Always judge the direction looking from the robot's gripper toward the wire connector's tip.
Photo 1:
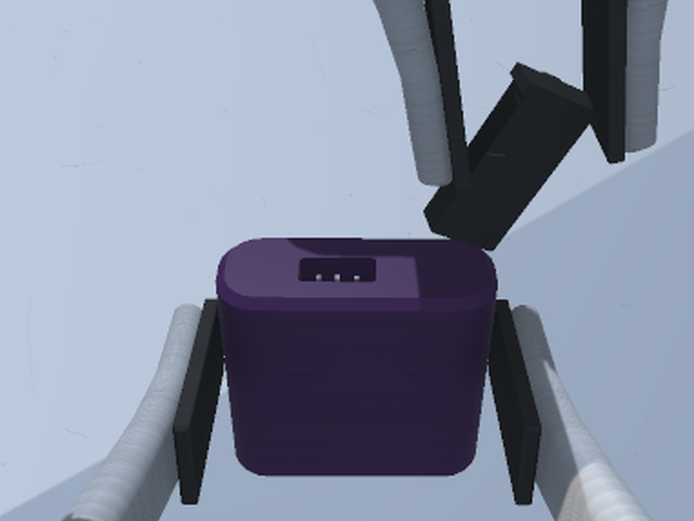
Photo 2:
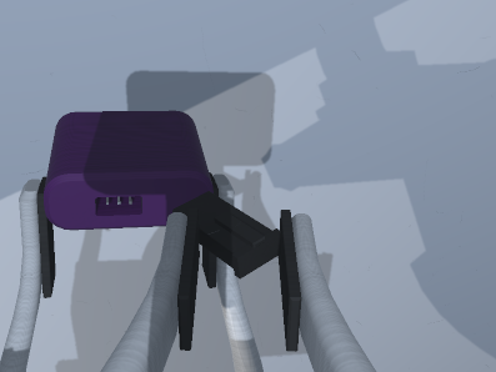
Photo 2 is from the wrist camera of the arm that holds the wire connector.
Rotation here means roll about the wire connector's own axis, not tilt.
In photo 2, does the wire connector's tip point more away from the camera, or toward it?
Away
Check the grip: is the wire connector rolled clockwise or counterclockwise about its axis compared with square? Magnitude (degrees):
Counterclockwise, 9°
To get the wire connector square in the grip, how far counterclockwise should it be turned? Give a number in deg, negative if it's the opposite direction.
-9
